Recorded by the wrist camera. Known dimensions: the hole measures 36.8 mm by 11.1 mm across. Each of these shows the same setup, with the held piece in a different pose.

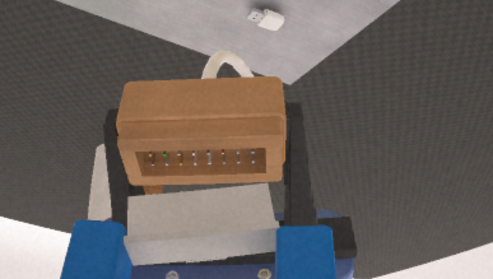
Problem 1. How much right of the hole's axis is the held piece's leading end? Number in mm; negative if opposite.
0.0
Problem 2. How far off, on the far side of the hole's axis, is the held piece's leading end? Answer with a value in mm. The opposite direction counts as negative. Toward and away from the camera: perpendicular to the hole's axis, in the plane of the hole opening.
-0.1
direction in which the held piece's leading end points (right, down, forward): [-0.15, -0.65, 0.75]

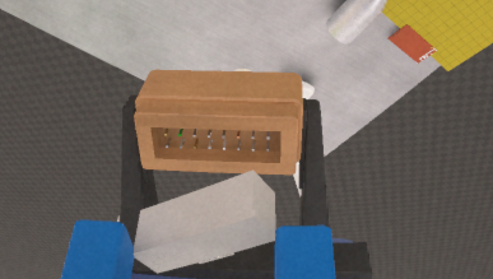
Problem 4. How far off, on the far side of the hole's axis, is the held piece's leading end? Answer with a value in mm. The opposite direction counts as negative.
7.2
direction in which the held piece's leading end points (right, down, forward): [0.00, -0.65, 0.76]

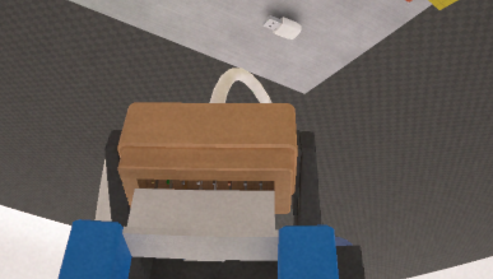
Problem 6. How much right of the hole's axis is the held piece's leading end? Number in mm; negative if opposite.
0.0
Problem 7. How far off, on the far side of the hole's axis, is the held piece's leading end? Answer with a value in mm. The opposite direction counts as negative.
0.0
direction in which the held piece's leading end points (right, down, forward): [0.00, -0.65, 0.76]

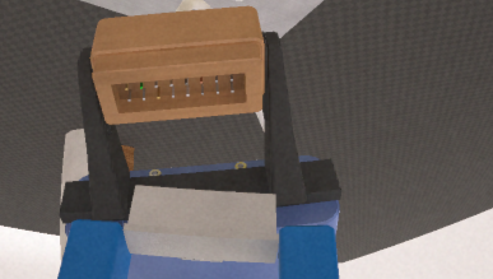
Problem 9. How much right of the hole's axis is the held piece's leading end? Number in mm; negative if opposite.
5.8
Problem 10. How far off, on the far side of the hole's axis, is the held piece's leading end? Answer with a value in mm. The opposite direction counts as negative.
16.5
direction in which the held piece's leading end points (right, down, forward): [0.00, -0.65, 0.76]
